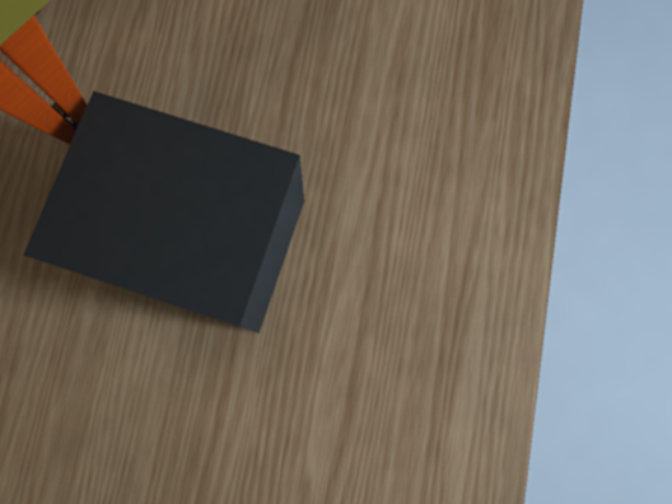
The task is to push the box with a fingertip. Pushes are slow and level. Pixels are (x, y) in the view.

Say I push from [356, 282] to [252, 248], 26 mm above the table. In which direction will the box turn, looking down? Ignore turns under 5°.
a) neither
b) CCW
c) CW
a
